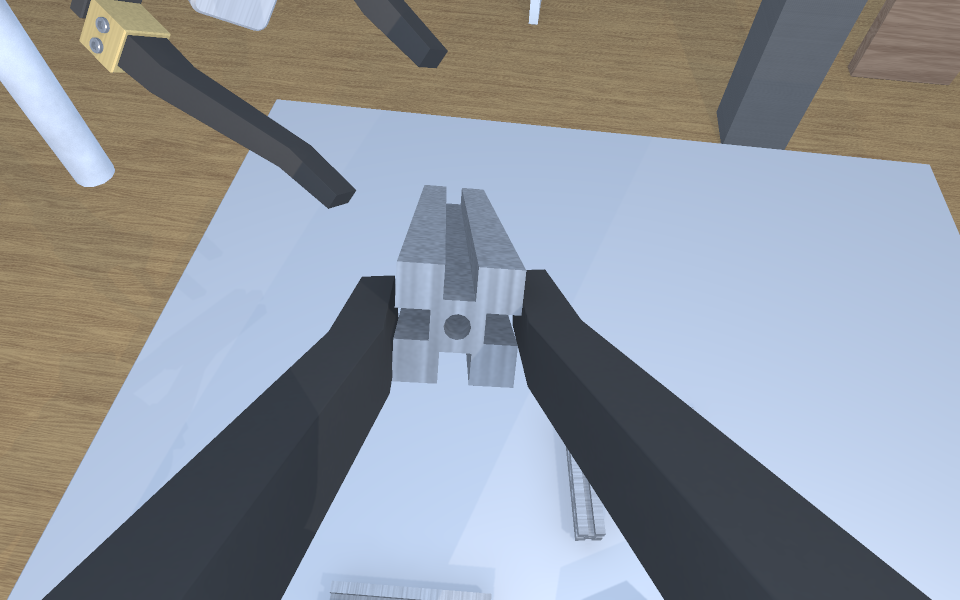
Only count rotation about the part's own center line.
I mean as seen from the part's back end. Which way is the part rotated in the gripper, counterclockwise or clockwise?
clockwise
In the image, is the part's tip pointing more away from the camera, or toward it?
away
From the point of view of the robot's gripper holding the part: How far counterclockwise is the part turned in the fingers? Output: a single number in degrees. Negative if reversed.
-7
